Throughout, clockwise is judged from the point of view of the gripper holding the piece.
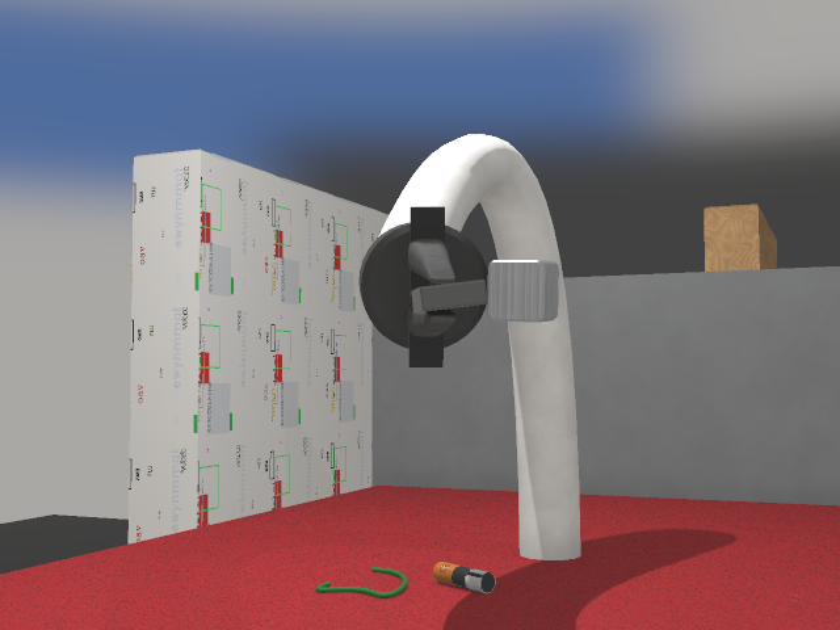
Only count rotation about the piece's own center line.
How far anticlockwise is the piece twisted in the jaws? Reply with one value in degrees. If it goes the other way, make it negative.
-7
